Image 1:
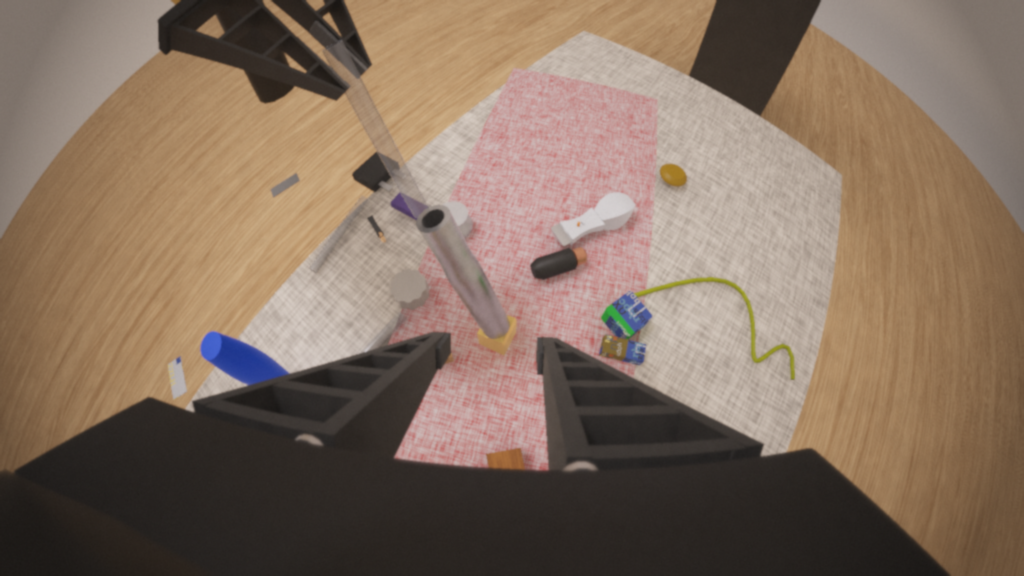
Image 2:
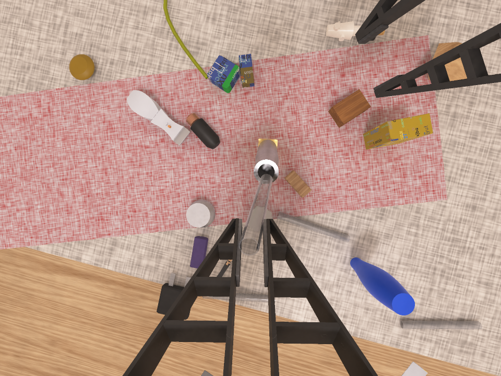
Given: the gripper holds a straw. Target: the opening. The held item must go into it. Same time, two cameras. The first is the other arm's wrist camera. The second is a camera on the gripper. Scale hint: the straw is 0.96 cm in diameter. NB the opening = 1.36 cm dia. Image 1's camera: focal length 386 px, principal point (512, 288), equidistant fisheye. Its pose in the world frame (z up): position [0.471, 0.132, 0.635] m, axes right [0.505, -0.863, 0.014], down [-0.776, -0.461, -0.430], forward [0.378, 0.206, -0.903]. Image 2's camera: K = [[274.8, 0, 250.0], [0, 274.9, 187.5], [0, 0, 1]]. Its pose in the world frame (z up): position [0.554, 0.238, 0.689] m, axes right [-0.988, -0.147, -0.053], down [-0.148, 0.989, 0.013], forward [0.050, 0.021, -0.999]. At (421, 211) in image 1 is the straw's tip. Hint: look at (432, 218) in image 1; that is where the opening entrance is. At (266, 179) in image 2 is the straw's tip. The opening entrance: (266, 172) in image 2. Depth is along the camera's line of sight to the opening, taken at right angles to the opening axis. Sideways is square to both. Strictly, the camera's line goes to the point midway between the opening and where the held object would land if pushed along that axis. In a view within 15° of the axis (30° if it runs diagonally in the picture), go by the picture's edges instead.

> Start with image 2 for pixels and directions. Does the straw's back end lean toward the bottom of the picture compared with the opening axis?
Yes

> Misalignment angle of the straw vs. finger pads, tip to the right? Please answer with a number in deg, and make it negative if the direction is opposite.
7

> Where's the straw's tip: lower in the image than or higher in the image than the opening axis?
Lower

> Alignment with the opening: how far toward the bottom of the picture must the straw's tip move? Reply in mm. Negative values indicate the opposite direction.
-5.1
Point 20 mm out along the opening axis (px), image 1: (418, 192)
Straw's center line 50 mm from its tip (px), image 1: (379, 136)
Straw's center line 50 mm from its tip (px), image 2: (260, 204)
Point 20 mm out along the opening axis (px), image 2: (265, 178)
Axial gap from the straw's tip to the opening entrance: 4.9 mm
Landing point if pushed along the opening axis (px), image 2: (266, 178)
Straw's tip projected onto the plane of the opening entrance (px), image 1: (425, 217)
